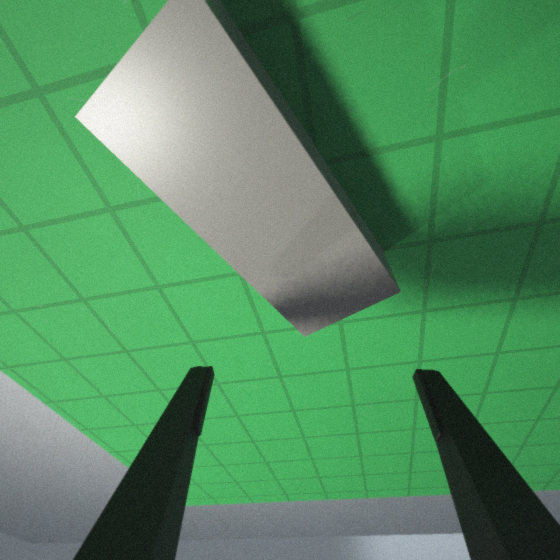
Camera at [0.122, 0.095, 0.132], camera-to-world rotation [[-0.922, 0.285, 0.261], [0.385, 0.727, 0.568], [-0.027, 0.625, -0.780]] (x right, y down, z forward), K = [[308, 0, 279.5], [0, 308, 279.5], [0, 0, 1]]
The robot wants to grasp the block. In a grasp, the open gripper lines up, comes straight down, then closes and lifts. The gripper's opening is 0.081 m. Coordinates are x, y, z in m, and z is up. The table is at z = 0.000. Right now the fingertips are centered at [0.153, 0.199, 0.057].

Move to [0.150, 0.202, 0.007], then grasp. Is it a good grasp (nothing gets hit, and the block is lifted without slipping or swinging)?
No

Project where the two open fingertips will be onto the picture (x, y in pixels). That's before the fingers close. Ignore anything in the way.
[239, 294] and [390, 295]

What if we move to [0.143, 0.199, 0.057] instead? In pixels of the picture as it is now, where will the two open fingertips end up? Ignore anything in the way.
[234, 364] and [439, 367]

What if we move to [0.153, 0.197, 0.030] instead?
[223, 319] and [395, 320]

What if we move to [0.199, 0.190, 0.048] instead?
[120, 363] and [299, 366]
